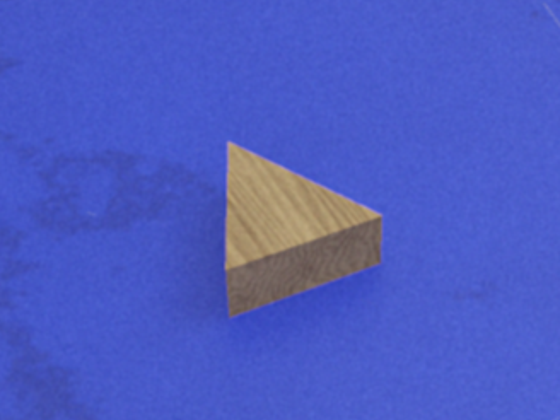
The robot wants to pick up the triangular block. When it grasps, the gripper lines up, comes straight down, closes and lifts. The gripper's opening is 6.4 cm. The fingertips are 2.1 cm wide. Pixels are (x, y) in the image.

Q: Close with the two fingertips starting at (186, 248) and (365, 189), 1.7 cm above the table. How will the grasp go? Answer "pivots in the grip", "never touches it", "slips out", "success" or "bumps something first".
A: success
